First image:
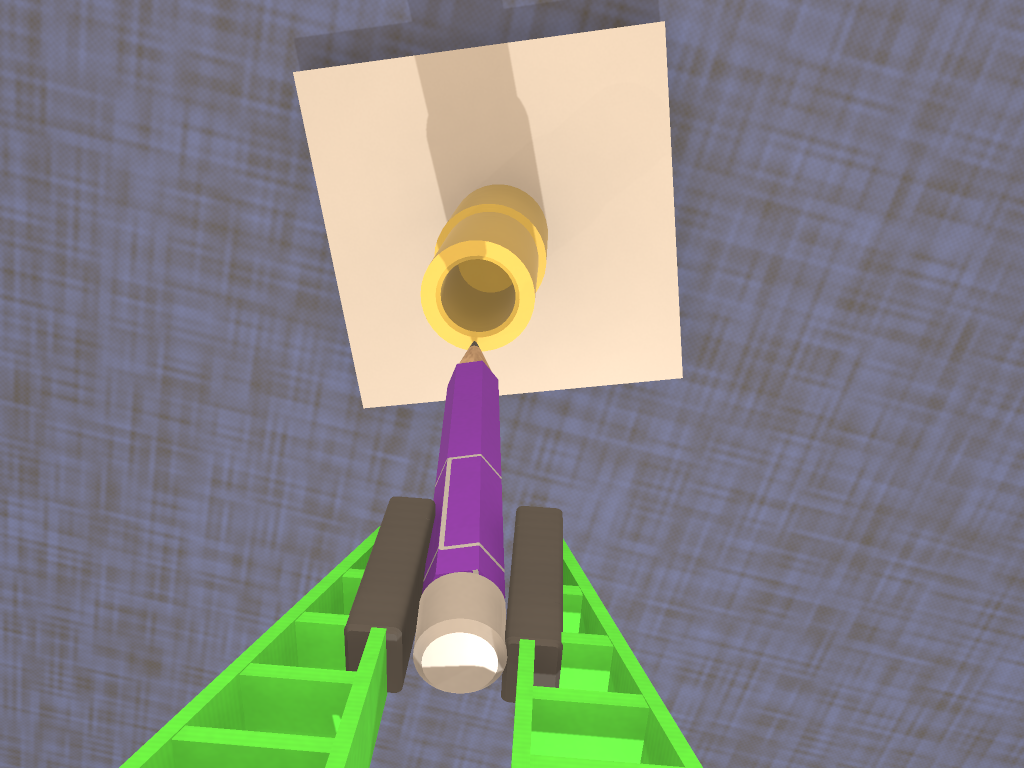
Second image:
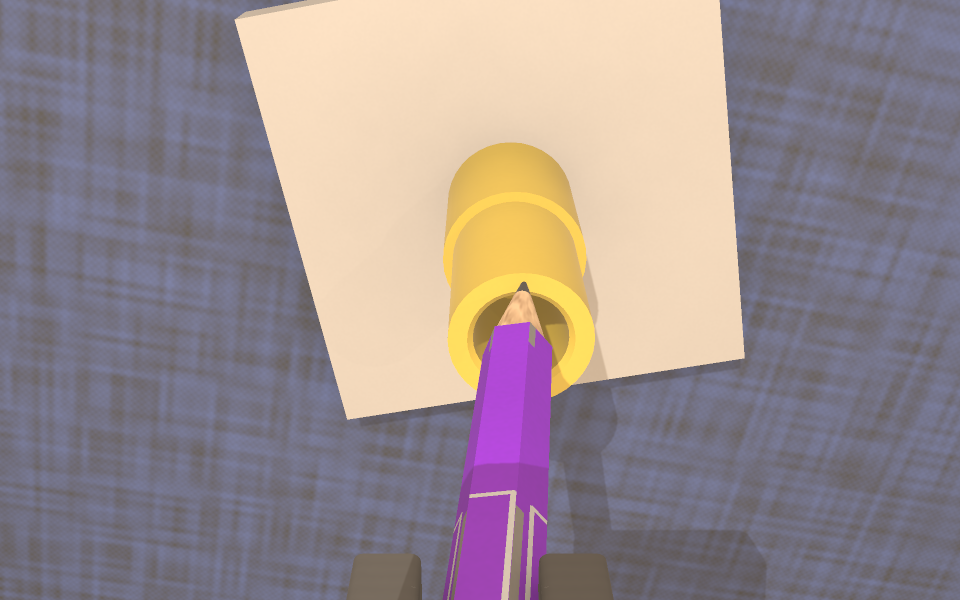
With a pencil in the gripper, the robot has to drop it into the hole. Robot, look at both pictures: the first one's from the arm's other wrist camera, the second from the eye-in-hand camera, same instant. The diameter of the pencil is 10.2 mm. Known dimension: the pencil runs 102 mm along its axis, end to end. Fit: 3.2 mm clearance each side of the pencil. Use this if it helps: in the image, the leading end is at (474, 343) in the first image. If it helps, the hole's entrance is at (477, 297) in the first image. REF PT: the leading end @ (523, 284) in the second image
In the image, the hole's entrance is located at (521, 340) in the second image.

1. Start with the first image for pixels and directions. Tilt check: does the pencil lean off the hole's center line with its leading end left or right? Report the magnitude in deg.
Left, 5°
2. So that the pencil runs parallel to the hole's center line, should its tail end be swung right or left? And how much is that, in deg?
Left, 5°
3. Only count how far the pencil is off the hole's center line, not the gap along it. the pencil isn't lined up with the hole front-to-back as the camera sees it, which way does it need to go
forward, toward the camera
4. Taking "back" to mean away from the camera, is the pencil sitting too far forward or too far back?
too far back
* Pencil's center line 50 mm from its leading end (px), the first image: (470, 443)
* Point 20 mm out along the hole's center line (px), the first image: (468, 325)
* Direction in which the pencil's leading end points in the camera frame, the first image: [-0.03, -0.38, 0.92]
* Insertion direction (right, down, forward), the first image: [0.05, -0.37, 0.93]
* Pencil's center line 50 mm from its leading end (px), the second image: (507, 456)
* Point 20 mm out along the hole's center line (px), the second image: (526, 401)
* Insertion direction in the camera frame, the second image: [0.00, -0.43, 0.90]
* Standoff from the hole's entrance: 0.2 mm
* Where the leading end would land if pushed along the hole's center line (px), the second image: (523, 283)
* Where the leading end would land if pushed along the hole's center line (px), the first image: (474, 343)
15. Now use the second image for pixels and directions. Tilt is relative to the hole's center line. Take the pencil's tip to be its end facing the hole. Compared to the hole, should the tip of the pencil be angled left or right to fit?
Left.
